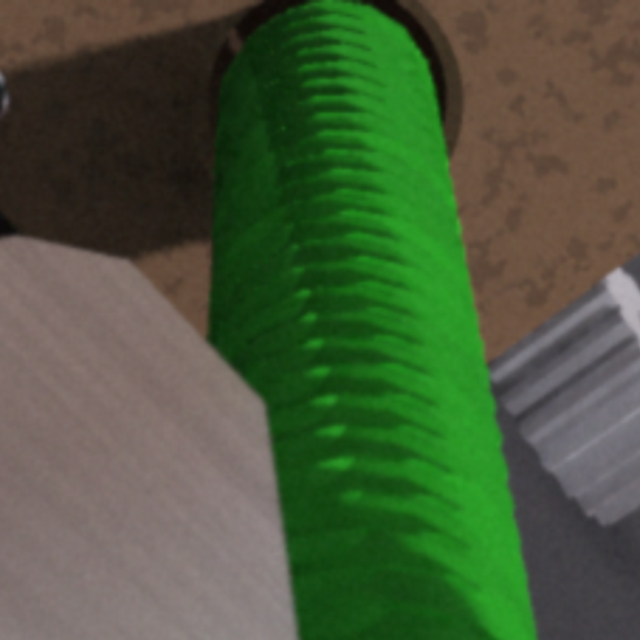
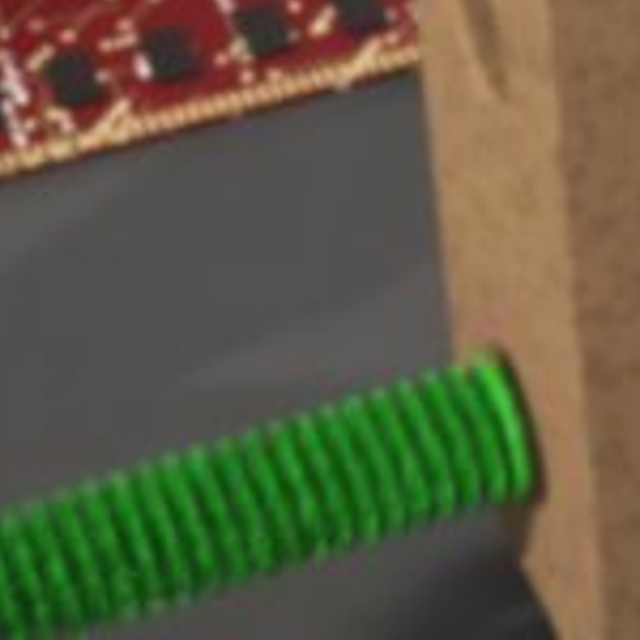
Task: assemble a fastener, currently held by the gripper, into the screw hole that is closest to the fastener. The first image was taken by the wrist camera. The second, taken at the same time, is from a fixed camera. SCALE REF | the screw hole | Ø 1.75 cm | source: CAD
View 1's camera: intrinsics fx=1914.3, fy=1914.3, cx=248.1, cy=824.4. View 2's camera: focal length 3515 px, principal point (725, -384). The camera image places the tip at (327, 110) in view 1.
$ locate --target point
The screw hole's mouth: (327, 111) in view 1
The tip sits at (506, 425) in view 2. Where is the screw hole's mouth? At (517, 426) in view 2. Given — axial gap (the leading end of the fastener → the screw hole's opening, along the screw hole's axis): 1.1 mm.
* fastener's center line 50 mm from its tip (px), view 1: (349, 466)
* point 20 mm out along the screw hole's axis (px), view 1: (334, 226)
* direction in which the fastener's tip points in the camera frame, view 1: [0.01, -0.65, 0.76]
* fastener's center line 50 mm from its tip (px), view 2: (59, 568)
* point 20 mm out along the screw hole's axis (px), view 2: (342, 482)
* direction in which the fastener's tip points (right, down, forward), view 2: [0.92, -0.23, 0.32]
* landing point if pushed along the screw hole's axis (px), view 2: (515, 422)
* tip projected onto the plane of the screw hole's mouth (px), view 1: (326, 105)
